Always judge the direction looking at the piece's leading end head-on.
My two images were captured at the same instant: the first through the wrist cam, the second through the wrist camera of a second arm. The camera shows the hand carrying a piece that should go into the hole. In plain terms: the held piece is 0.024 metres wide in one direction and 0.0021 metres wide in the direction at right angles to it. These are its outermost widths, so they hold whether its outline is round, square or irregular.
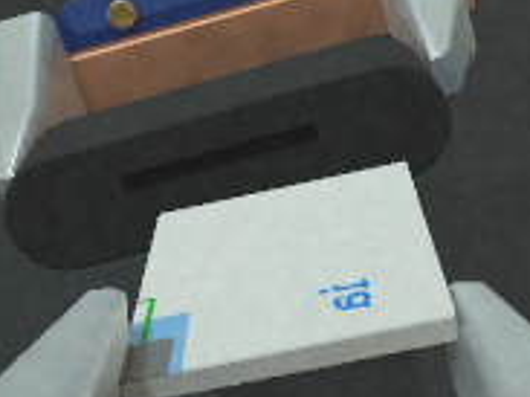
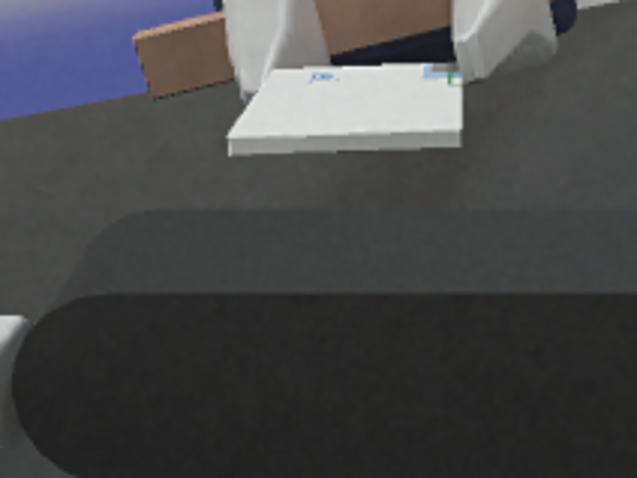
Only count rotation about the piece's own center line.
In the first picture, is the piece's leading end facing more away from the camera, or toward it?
away
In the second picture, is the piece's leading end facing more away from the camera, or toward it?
toward
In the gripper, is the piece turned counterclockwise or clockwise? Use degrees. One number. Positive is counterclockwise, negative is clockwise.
-12
